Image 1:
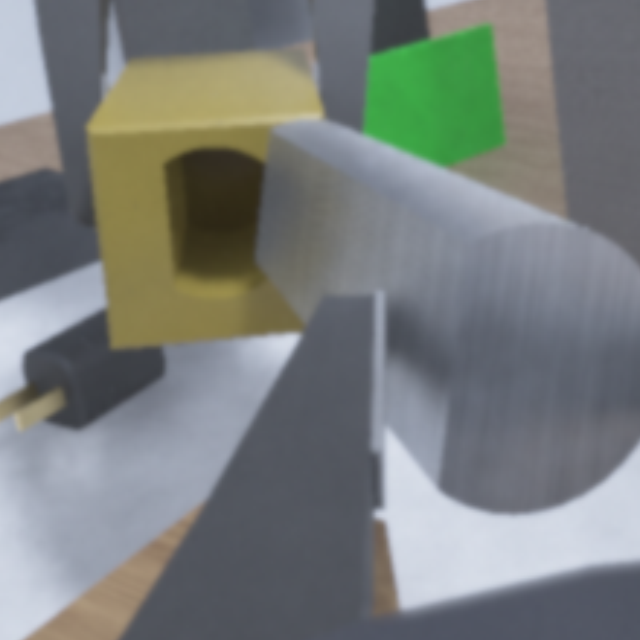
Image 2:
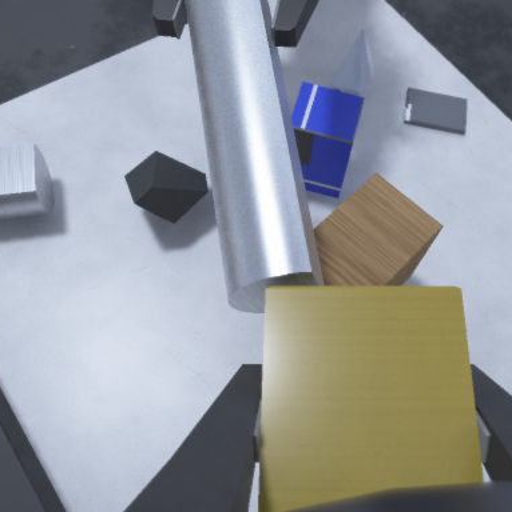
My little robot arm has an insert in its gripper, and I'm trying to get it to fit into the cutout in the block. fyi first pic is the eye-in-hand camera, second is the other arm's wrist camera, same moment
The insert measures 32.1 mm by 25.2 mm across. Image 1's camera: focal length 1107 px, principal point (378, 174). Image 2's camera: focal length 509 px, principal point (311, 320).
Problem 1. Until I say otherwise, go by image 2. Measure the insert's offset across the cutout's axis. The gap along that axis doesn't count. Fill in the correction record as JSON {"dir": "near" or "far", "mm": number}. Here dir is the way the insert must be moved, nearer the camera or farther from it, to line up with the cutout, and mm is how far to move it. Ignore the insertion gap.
{"dir": "far", "mm": 6}
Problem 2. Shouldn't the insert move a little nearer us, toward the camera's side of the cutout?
No
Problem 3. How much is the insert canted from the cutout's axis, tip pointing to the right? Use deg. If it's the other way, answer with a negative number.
10
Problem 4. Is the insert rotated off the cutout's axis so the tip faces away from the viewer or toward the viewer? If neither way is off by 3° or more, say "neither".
away
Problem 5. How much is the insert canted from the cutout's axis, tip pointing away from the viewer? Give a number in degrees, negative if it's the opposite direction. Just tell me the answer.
6
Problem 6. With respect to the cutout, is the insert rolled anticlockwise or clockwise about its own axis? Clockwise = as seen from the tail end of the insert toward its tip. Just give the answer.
clockwise
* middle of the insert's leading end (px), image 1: (307, 199)
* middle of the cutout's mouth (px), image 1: (215, 223)
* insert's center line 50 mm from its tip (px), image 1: (378, 252)
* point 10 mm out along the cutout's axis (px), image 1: (213, 239)
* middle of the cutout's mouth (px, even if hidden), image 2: (355, 316)
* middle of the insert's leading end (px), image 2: (287, 294)
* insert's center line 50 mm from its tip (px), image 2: (259, 136)
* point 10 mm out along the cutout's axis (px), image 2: (354, 283)
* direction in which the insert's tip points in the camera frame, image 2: [0.18, 0.95, -0.25]
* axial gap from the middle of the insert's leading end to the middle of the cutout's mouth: 4 mm
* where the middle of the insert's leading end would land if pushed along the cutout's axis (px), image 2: (287, 309)
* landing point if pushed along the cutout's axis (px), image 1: (306, 193)
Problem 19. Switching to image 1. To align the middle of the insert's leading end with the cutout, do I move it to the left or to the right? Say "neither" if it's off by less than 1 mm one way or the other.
left
